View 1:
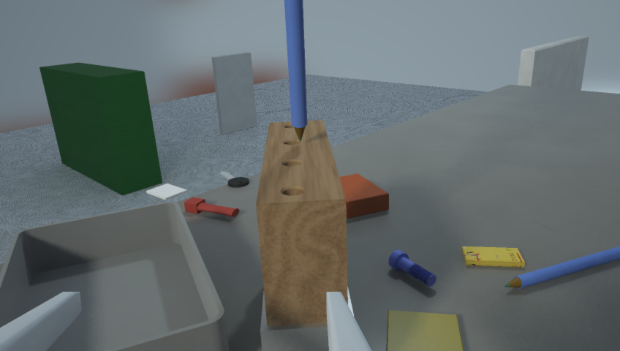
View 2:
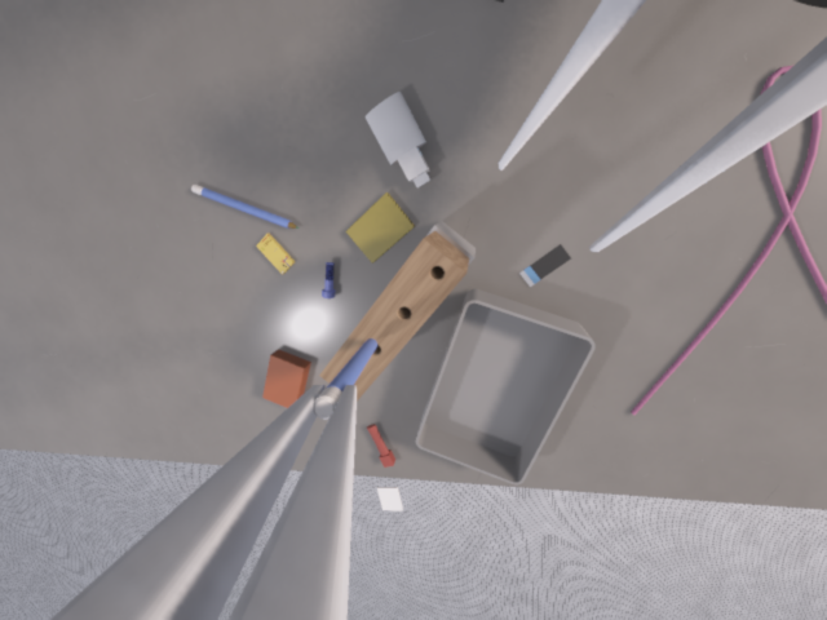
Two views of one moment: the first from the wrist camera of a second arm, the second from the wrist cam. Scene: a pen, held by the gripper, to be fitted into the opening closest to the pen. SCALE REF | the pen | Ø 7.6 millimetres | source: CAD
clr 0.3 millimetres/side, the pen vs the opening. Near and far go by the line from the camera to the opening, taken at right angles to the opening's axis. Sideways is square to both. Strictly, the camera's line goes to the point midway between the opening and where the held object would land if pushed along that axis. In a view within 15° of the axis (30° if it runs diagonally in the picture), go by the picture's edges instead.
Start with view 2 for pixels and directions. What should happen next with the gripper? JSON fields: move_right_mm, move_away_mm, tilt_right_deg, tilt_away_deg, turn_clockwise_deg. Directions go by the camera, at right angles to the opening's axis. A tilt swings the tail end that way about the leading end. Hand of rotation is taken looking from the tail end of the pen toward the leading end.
{"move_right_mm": 3.9, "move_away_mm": 5.1, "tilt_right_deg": -1, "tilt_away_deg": 16, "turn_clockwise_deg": 0}
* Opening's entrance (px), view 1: (292, 141)
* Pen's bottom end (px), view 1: (300, 140)
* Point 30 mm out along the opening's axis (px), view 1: (288, 81)
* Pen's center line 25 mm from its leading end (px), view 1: (298, 94)
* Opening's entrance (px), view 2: (374, 349)
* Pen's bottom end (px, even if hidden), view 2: (373, 341)
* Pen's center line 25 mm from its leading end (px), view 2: (366, 350)
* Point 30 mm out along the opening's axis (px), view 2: (358, 372)
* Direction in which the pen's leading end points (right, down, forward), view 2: [0.02, -0.07, 1.00]
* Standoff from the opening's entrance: 1.8 mm
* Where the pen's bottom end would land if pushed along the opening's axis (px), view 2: (373, 340)
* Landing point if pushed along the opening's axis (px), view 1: (300, 144)
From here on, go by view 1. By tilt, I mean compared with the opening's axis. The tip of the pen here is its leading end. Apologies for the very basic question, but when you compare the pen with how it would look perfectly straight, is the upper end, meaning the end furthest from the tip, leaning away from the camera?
No
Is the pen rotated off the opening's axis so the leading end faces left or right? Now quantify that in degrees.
0.1° left
